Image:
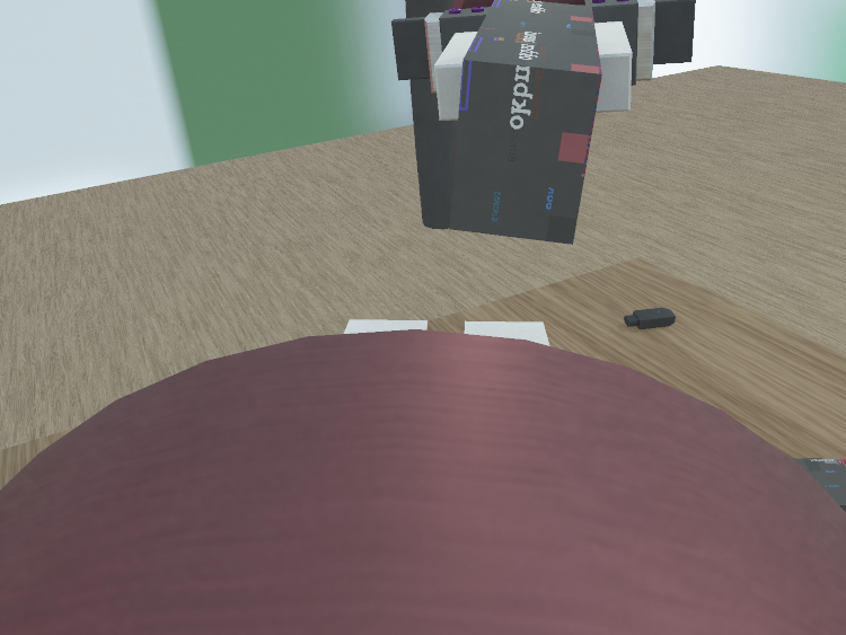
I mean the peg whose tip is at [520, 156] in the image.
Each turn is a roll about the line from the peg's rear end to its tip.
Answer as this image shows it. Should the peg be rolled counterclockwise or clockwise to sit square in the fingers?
Counterclockwise
